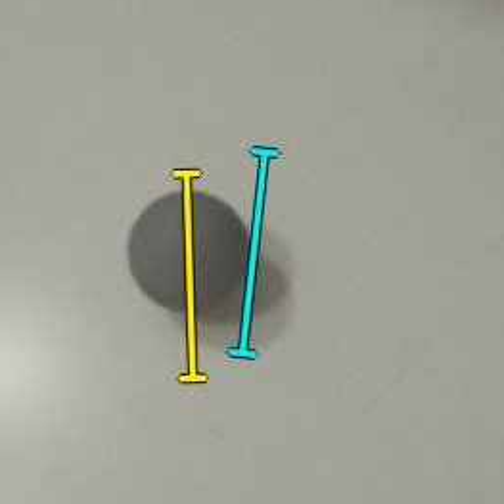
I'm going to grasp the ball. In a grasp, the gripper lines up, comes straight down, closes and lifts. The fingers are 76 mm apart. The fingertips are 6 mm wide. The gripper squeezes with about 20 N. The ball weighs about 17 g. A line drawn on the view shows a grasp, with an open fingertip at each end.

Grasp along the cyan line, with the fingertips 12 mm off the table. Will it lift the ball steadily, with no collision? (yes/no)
no
